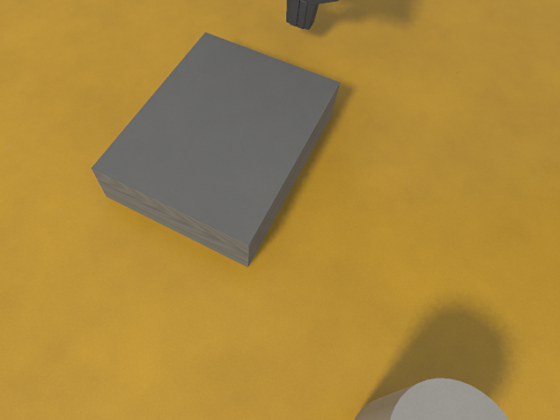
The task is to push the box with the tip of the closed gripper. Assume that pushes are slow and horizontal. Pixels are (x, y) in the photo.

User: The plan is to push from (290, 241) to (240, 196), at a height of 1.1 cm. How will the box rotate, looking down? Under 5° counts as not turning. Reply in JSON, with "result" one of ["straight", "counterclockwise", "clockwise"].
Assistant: {"result": "clockwise"}
